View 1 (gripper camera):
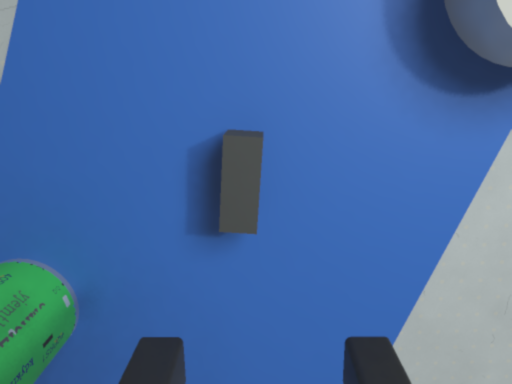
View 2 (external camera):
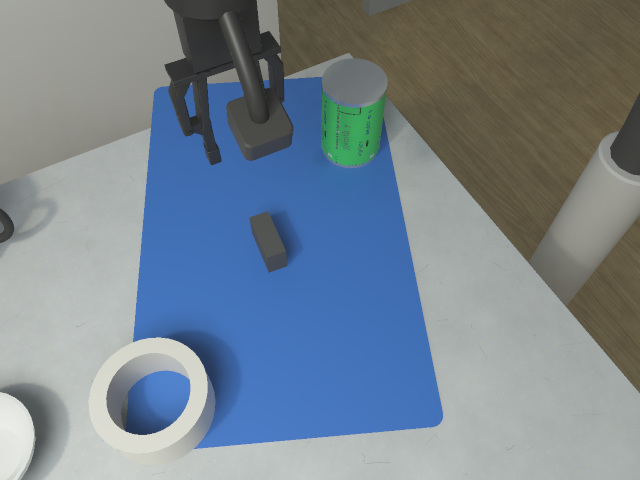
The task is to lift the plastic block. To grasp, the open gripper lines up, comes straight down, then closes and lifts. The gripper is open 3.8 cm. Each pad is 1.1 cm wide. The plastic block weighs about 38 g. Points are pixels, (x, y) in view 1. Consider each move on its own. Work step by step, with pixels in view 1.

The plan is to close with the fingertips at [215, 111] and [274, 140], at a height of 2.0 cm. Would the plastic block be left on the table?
Way in: clear.
The fingers overlap it by 1.3 cm from their tips.
They meet a corner or a slope.
That's too steep for friction to hold.
Answer: Yes

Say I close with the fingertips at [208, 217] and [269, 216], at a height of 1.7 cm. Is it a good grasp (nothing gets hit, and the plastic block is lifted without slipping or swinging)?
Way in: clear.
The fingers overlap it by 1.6 cm from their tips.
Width at the pads: 2.2 cm
Once gripped, the pads press on it head-on.
Weight: about 38 g
Center of mass: [242, 179], 2.5 cm horizontally from the middle of where it's gripped
The pads can hold that.
Answer: Yes.

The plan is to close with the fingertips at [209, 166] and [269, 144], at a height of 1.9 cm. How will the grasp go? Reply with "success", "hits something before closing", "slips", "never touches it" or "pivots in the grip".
Way in: clear.
The fingers overlap it by 1.4 cm from their tips.
Width at the pads: 2.8 cm
Once gripped, the pads press on it about 5° from head-on.
Weight: about 38 g
Center of mass: [242, 179], 1.6 cm horizontally from the middle of where it's gripped
The pads can hold that.
Answer: success
